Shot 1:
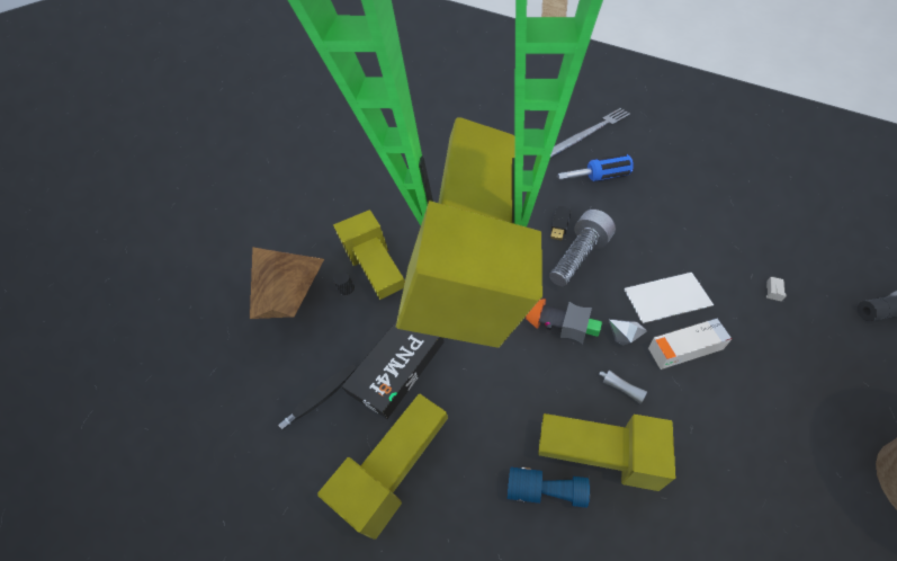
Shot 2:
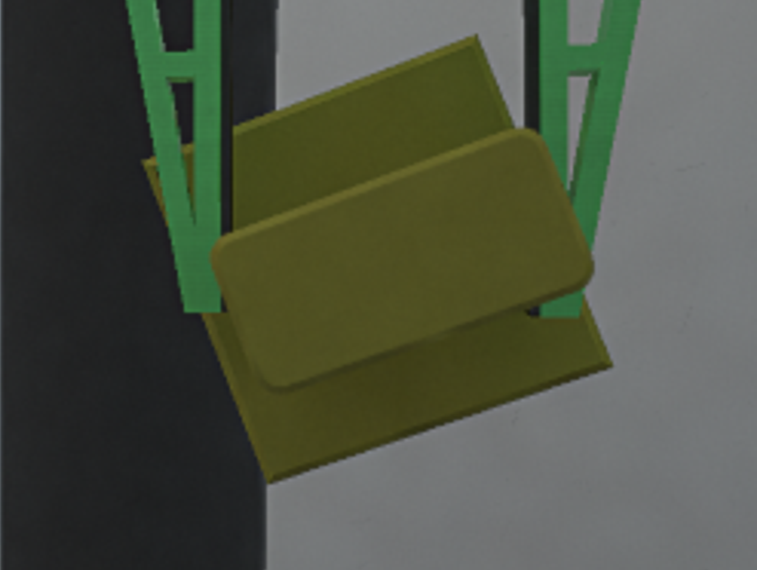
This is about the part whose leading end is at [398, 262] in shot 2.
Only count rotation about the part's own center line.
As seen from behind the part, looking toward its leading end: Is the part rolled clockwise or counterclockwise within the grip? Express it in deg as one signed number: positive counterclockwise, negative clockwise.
-21

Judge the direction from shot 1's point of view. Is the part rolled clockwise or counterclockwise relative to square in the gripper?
Clockwise

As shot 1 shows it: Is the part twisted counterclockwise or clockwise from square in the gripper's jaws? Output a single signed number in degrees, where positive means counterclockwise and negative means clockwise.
-21
